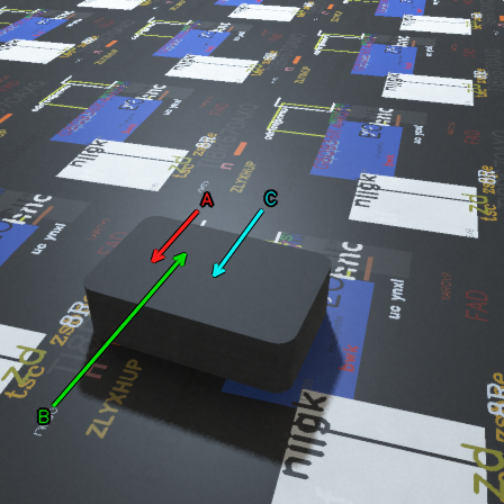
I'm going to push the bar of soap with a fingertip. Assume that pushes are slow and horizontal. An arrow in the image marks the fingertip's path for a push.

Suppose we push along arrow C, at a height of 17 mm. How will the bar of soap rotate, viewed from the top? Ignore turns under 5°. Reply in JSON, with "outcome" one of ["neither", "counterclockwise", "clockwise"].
{"outcome": "neither"}
